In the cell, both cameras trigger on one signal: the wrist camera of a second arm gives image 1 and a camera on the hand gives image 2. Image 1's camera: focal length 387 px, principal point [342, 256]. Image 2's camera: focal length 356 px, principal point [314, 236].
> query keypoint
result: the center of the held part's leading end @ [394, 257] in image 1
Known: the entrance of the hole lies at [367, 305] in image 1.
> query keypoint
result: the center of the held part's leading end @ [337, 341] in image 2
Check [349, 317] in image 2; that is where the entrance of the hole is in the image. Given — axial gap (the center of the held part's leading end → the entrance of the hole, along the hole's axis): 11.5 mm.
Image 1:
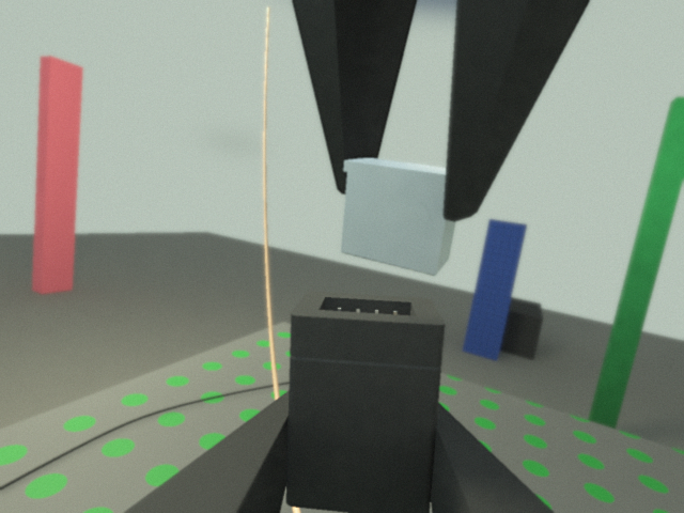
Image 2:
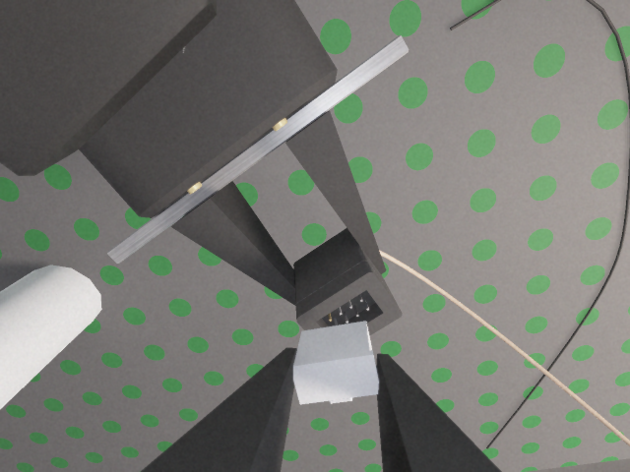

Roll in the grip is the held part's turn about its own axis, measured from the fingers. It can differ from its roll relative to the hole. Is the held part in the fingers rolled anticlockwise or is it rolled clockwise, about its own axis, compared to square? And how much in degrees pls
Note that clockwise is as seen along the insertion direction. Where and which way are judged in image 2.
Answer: Anticlockwise, 14 degrees
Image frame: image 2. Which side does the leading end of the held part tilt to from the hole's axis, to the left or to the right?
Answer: Right
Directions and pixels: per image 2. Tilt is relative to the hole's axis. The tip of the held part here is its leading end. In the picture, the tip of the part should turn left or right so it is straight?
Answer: left
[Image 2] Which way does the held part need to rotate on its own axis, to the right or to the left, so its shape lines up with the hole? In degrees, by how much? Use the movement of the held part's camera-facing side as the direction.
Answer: Left, 22 degrees
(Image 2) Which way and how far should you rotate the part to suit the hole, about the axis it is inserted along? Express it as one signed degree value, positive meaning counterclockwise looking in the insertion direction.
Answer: +22°
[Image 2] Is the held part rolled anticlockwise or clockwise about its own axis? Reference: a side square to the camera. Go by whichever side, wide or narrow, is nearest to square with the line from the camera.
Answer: Anticlockwise
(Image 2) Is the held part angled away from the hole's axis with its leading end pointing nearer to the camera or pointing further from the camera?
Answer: Further
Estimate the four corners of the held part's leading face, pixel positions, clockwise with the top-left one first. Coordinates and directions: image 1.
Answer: [340, 253], [362, 240], [448, 260], [435, 276]
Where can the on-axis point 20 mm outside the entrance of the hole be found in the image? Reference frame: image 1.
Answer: [372, 214]
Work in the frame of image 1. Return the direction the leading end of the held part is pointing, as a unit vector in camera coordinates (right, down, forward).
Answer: [-0.08, 0.94, 0.34]
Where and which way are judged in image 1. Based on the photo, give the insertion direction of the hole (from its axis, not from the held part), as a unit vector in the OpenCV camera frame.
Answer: [-0.04, 0.99, 0.14]
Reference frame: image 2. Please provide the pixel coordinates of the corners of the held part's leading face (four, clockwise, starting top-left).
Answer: [301, 330], [366, 320], [372, 352], [309, 361]
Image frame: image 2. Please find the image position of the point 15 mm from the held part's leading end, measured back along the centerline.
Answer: [335, 371]
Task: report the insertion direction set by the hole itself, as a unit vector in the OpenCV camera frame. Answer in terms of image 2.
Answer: [-0.08, -0.37, 0.92]
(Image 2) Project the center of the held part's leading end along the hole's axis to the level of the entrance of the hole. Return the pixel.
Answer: [332, 319]
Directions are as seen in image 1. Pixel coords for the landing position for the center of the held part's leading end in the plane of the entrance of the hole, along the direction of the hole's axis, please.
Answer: [391, 311]
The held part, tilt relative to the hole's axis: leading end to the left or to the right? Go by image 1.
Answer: Left
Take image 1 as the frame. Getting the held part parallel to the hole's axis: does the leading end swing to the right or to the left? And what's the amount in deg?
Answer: Right, 4 degrees
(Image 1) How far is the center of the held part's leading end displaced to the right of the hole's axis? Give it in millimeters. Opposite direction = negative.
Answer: 5.2
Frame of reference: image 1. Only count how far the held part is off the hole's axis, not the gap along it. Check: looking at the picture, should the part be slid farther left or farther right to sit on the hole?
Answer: Farther left
